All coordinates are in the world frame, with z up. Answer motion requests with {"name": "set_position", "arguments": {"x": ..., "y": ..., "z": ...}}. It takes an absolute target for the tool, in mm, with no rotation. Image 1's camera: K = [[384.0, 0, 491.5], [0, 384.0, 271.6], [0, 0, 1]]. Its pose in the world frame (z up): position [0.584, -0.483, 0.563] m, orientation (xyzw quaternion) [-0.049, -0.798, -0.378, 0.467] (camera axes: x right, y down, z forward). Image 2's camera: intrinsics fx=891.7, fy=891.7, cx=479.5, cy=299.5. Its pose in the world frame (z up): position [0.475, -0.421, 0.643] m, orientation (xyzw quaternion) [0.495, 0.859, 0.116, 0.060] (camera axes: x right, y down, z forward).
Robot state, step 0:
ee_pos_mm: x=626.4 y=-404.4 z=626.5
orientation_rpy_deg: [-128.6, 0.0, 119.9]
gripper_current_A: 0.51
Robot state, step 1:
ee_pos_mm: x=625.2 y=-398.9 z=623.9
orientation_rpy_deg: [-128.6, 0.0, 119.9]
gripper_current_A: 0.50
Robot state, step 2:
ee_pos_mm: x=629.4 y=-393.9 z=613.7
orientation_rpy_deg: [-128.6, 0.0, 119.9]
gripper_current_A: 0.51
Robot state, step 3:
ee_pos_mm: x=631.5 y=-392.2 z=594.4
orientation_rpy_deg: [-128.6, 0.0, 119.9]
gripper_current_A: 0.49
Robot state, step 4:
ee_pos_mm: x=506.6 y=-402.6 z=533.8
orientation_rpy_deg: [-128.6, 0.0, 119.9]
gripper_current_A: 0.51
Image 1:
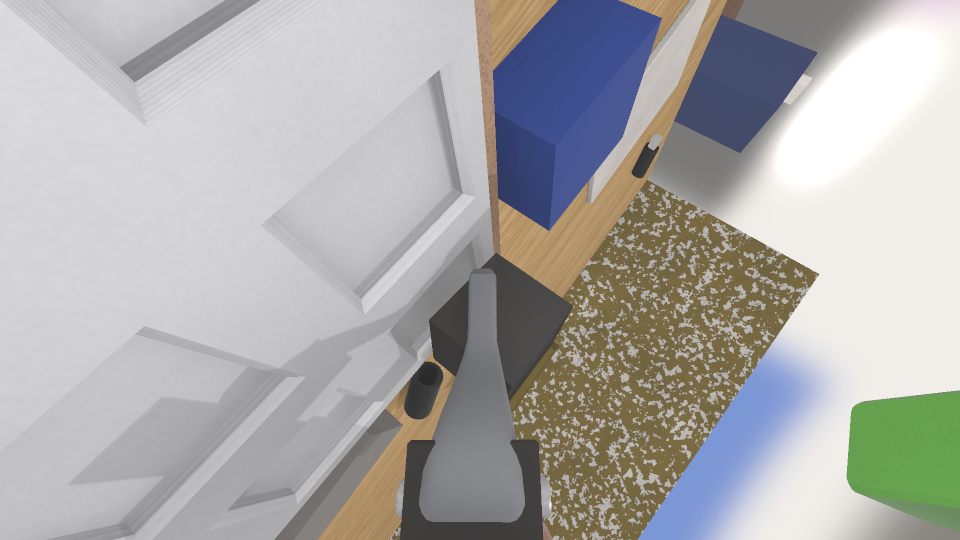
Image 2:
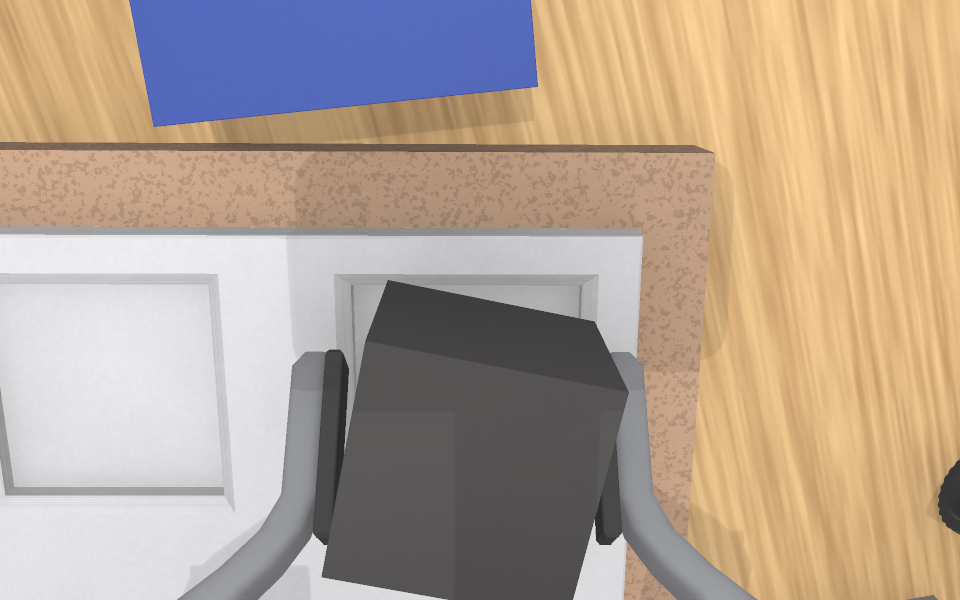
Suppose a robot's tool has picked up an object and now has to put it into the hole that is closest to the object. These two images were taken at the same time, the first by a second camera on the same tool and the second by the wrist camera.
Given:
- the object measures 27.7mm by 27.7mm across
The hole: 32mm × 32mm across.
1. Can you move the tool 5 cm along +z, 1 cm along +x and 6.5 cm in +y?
{"name": "set_position", "arguments": {"x": 516.6, "y": -337.6, "z": 583.8}}
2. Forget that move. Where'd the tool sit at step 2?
x=629.4 y=-393.9 z=613.7
